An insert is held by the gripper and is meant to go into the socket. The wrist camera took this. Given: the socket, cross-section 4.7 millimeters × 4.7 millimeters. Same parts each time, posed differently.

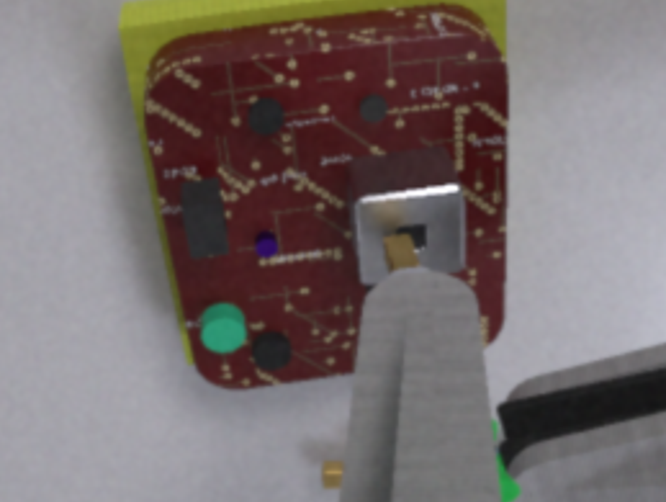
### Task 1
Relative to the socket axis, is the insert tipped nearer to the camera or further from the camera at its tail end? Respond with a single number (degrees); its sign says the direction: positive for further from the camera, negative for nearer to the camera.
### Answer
-4

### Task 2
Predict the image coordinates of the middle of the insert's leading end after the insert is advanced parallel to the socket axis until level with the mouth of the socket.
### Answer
(395, 239)

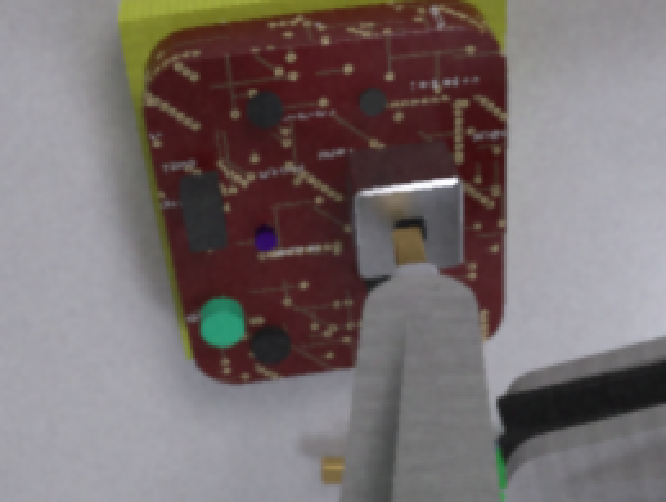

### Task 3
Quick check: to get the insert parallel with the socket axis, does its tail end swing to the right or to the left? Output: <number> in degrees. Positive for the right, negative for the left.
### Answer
+3

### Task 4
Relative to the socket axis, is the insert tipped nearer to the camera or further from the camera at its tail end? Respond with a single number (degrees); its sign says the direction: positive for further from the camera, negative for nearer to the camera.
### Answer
-3

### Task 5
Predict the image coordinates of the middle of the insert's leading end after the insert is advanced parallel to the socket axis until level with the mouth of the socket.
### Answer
(403, 230)

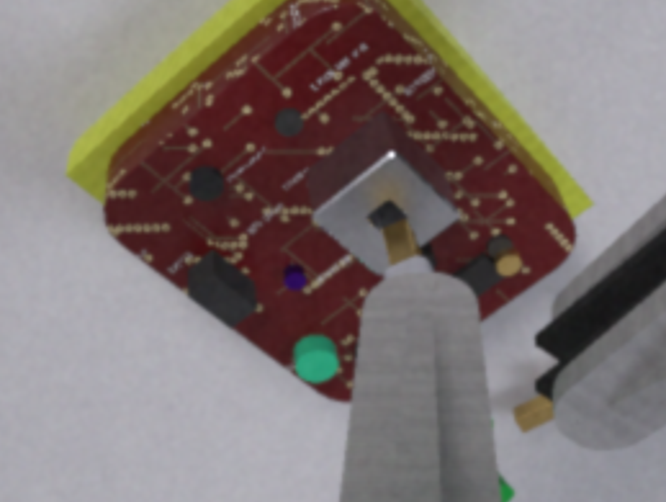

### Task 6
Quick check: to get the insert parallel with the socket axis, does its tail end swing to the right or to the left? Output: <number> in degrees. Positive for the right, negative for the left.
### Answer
0

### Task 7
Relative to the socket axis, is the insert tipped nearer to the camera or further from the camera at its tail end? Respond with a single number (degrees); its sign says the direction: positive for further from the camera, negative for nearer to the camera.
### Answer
0

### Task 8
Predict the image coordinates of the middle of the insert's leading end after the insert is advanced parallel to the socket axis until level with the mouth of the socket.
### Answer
(398, 231)

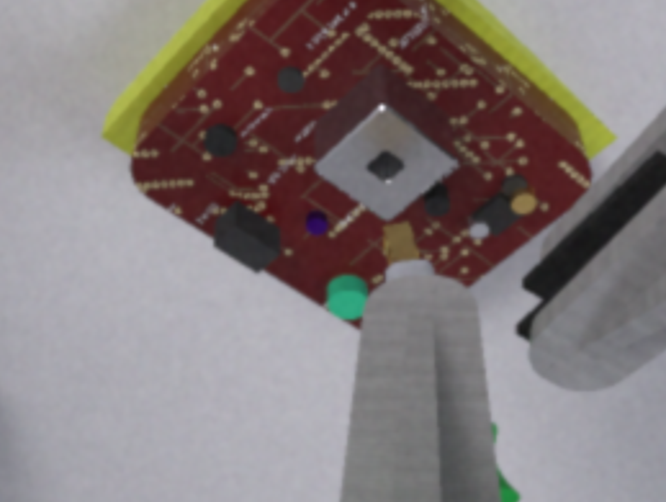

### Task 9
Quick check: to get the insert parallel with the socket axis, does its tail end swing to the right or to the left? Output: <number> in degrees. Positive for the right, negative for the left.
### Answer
-7

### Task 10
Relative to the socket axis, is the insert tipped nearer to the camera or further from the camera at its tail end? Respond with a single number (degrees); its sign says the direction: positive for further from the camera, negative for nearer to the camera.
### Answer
-4

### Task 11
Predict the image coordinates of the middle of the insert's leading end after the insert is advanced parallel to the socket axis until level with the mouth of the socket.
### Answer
(393, 190)

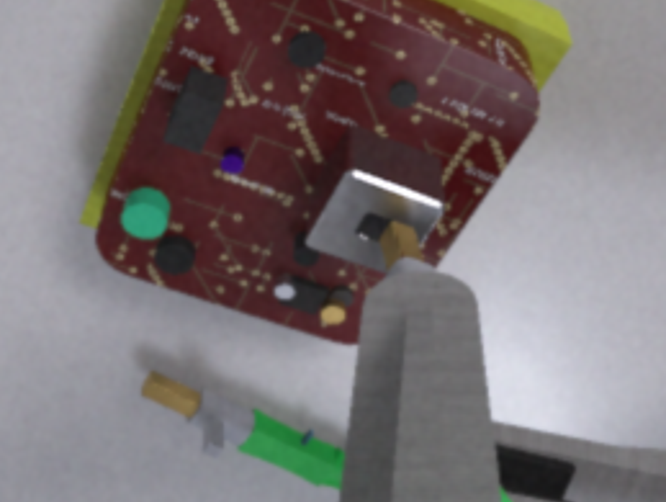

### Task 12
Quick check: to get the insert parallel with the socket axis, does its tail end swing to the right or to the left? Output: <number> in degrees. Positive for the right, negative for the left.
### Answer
-8

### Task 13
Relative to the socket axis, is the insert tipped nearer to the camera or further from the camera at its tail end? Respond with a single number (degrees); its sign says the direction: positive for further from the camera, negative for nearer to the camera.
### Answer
-5

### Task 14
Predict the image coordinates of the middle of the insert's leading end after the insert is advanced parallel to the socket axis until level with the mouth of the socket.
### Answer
(396, 224)
